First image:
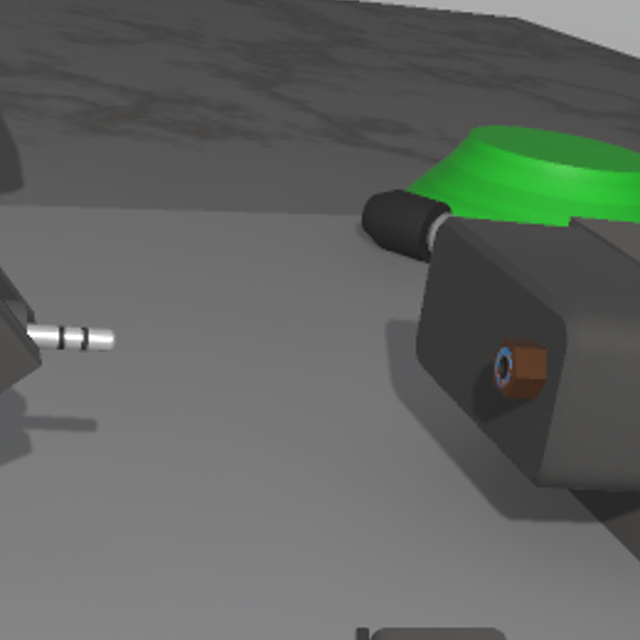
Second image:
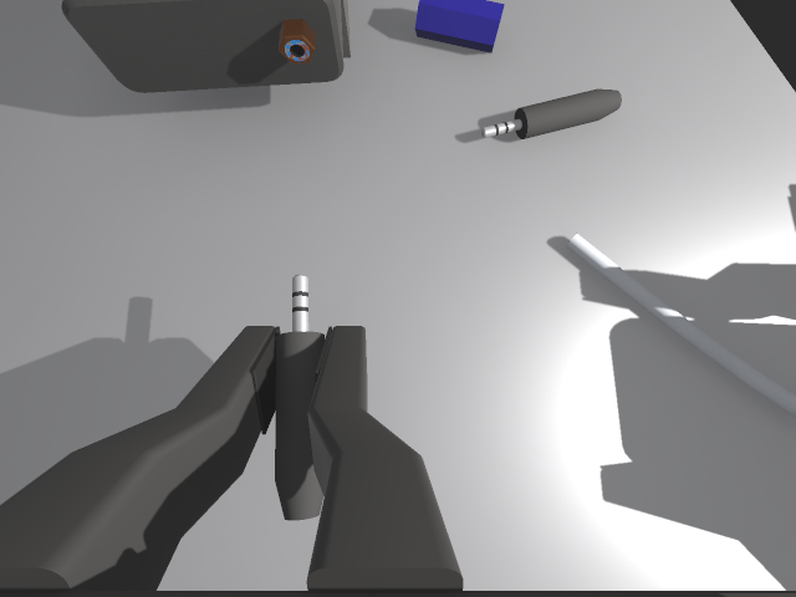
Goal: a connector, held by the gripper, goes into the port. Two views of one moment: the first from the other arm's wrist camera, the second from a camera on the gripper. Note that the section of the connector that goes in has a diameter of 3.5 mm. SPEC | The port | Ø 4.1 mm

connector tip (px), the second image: (300,276)
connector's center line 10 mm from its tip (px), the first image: (48,336)
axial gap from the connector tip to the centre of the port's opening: 65.8 mm
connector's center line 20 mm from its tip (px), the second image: (300,363)
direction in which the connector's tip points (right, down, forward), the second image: [-0.07, -0.96, 0.28]
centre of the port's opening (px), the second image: (297,50)
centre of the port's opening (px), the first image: (503,367)
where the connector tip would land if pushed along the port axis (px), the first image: (504,365)
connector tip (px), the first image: (113,340)
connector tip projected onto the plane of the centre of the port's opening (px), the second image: (298,49)
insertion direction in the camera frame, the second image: [-0.07, -0.96, 0.28]
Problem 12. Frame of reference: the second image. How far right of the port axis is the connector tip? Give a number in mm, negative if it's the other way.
0.3
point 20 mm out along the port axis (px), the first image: (391,360)
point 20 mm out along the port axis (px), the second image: (297,111)
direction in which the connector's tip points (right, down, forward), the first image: [0.94, 0.03, 0.33]
